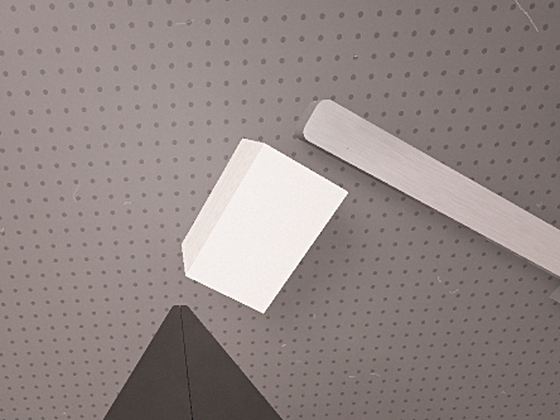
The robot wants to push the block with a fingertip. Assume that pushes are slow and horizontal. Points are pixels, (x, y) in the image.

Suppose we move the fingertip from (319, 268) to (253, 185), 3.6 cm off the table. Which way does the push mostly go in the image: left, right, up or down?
up

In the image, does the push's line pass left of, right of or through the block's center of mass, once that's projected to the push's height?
Right of it

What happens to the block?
It slides, and turns counterclockwise by about 45° (seen from above).
